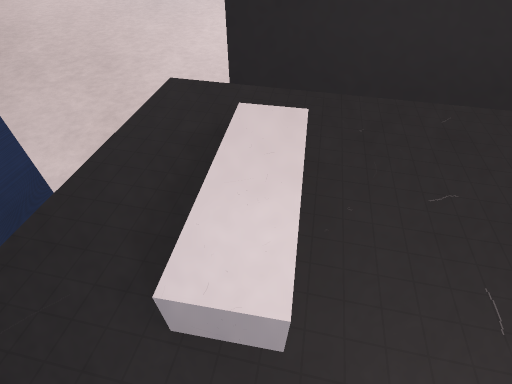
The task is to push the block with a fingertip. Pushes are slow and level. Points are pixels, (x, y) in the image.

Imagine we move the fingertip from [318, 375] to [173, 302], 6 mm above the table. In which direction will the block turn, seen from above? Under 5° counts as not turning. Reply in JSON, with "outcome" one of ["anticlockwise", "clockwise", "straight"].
{"outcome": "clockwise"}
